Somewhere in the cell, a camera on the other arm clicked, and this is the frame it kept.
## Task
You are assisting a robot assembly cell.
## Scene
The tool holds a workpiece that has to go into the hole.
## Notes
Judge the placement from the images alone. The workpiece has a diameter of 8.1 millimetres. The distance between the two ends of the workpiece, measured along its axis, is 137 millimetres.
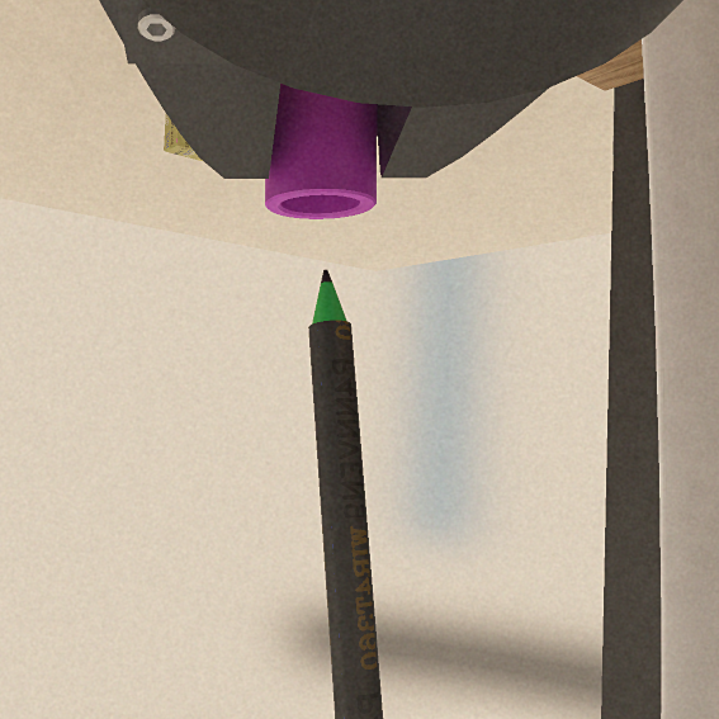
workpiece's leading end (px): (325, 270)
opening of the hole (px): (320, 206)
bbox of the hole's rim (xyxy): [280, 195, 359, 216]
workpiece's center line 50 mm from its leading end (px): (345, 537)
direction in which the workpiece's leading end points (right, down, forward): [-0.04, -0.98, 0.21]
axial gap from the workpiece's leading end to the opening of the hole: 10 mm
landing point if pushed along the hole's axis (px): (326, 218)

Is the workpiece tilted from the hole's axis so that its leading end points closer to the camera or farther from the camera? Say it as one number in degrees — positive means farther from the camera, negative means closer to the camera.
9

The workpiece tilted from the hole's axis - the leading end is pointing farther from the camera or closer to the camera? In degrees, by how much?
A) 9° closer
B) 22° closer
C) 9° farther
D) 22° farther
C

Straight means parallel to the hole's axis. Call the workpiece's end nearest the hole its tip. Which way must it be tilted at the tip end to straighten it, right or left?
right

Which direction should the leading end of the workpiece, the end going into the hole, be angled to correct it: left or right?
right

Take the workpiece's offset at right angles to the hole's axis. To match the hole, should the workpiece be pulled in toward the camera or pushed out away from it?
Pulled in

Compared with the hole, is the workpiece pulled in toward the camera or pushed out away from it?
Pushed out
